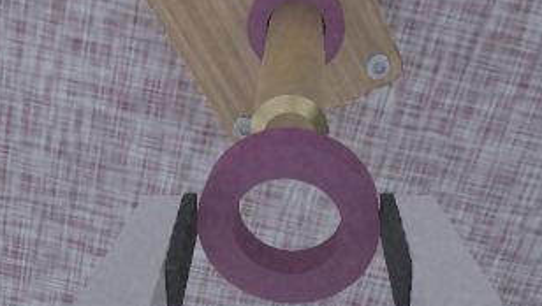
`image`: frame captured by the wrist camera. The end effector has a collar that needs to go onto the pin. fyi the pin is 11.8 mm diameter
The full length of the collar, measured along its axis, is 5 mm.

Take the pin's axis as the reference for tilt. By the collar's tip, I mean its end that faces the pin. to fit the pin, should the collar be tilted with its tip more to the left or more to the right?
left
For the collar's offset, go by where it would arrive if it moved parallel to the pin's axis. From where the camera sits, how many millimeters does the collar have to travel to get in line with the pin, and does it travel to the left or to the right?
0.7 mm, to the left
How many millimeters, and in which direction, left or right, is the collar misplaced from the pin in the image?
0.7 mm, right
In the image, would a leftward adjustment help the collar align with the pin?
Yes
